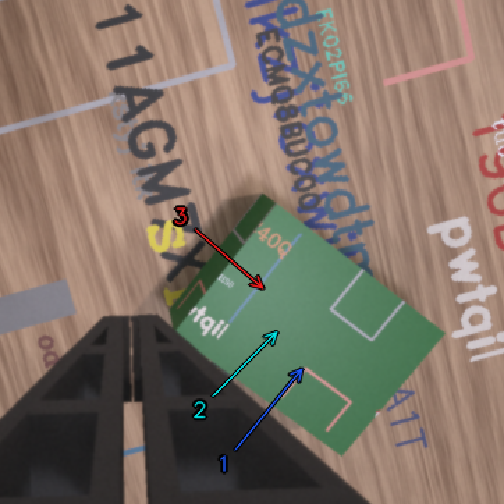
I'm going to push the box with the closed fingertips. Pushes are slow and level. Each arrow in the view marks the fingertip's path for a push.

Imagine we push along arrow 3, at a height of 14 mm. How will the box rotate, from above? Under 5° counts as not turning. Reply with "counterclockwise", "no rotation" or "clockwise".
no rotation
